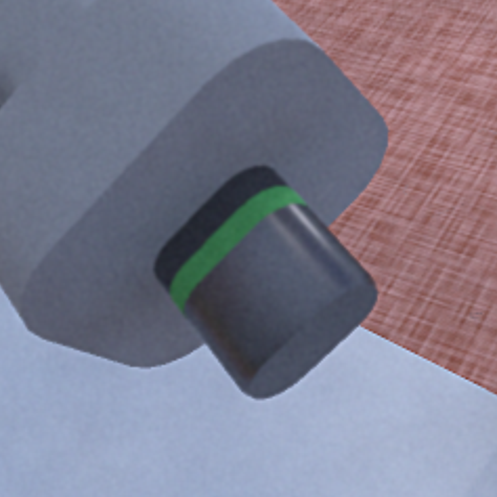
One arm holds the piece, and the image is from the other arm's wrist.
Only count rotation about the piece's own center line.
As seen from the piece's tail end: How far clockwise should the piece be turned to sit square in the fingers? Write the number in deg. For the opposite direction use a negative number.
-29
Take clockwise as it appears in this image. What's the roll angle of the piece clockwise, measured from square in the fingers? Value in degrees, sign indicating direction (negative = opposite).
-29
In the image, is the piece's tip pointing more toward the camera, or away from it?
toward
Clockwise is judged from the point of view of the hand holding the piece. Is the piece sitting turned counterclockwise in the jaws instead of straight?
no
